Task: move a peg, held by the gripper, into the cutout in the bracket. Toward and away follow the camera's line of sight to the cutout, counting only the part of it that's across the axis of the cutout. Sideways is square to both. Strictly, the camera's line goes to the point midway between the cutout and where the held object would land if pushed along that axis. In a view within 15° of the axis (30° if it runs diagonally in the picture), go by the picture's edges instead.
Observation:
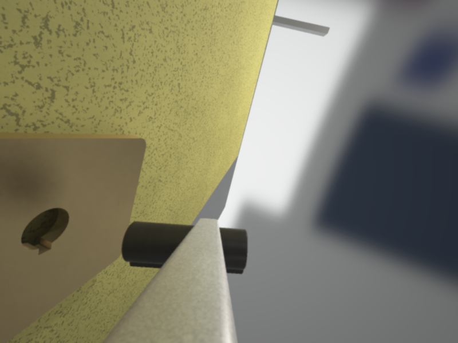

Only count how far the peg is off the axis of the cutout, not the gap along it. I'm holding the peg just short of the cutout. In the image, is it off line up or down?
up
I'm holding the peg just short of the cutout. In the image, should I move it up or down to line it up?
down
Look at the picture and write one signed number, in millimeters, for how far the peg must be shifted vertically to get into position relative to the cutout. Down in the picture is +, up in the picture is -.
+9.4 mm
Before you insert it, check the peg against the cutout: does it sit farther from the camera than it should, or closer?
Farther
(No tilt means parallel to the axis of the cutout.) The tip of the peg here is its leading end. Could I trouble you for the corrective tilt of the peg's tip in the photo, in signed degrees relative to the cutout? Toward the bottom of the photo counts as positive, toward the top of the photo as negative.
-19°
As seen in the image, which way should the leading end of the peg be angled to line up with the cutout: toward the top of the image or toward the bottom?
top
